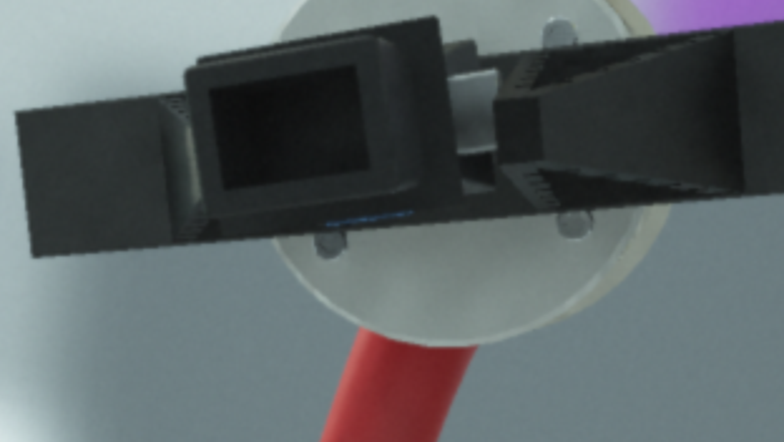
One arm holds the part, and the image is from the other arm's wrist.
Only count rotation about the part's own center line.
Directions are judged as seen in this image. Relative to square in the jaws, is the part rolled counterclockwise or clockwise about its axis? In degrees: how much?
Counterclockwise, 3 degrees
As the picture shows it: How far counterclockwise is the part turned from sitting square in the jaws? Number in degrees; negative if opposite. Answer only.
3
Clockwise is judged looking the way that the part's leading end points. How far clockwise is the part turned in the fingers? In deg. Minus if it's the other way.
3
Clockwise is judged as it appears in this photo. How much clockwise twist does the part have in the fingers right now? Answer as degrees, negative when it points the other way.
-3
